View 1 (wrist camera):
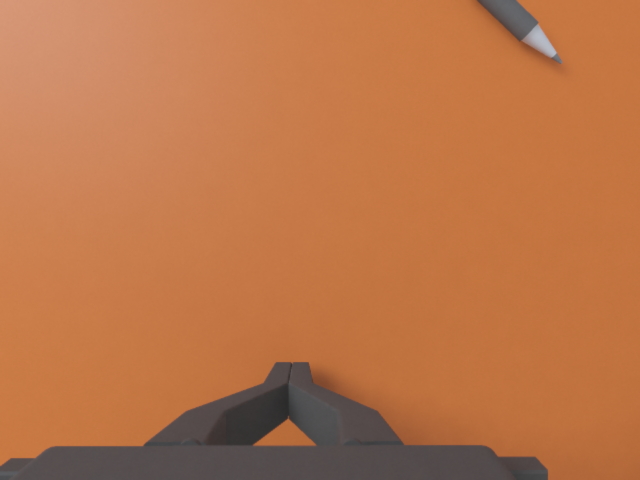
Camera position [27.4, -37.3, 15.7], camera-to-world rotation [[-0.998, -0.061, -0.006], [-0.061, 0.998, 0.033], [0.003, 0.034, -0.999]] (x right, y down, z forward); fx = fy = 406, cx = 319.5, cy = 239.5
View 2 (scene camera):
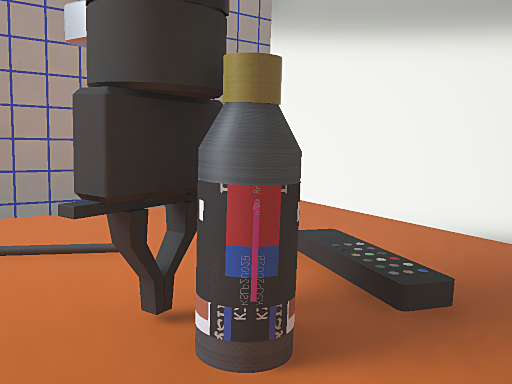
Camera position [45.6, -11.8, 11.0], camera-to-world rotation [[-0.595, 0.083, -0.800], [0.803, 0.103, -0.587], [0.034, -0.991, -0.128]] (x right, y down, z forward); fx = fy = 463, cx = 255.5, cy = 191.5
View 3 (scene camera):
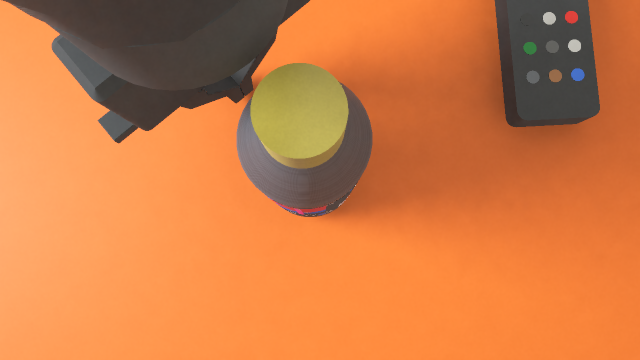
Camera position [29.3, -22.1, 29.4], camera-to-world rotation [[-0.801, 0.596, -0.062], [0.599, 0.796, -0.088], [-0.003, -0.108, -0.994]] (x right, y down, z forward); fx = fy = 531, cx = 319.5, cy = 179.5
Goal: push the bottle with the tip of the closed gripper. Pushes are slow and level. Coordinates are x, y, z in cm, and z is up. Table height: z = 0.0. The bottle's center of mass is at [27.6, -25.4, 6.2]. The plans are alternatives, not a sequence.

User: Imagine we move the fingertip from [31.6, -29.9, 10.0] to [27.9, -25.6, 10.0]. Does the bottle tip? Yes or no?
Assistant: Yes

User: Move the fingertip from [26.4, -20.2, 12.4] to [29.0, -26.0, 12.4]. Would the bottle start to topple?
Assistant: Yes
